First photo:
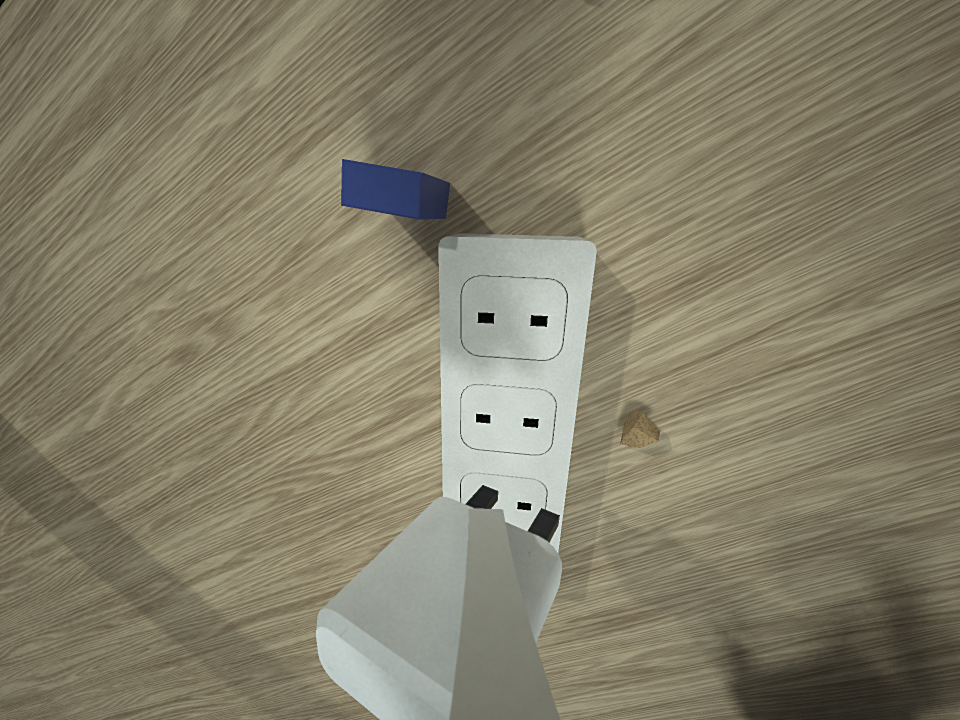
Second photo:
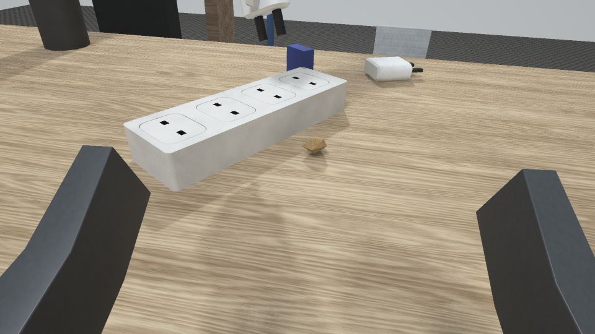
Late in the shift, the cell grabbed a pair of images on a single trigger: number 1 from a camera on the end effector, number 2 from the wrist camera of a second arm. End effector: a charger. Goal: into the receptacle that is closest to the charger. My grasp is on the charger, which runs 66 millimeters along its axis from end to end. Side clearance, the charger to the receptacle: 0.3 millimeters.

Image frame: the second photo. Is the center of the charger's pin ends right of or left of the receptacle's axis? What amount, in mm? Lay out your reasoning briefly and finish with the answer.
Leading end at (272, 38), receptacle at (268, 93)
Gap along the axis ≈ 49.5 mm
Pushed straight in, it lands at (272, 96)
Its miss has a component of 4.0 px right
Scale that way ≈ 1.14 px/mm
Offset = 4.0 / 1.14 = 3.5 mm
So: right, 3.5 mm
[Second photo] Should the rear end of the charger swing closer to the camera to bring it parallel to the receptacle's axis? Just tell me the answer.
yes
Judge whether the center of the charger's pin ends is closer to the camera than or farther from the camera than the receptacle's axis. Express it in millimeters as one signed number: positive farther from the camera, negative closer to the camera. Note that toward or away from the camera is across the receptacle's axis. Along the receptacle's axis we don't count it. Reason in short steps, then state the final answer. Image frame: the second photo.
The second photo: leading end at (272, 38), receptacle at (268, 93)
The first photo: leading end at (519, 503), receptacle at (506, 420)
Let g be the gap along the axis, d the offset away from the second photo's camera, and s the offset to the right in the second photo
s ≈ 3.5 mm
In the second photo it looks 43.2 mm out along the axis: 0.93 g + 0.37 d = 43.2
In the first photo it looks 8.3 mm across the axis (right is positive): -0.77 d + 0.64 s = 8.3
Solving: g = 49.6 mm, d = -7.9 mm
So: -7.9
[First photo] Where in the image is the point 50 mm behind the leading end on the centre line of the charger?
(432, 627)
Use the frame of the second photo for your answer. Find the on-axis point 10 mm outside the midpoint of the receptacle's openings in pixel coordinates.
(268, 82)
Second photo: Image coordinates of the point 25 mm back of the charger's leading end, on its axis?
(265, 4)
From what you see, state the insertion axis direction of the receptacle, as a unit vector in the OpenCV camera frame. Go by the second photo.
[-0.03, 0.84, 0.55]
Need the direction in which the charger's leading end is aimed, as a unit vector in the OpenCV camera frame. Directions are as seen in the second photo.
[0.21, 0.94, 0.28]
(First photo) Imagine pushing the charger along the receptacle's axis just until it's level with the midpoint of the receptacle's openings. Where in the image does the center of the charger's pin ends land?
(524, 427)
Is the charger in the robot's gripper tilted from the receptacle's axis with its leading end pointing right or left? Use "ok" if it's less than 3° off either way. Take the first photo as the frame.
right
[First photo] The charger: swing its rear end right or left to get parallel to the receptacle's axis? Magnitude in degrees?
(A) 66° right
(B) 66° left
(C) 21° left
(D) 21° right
D
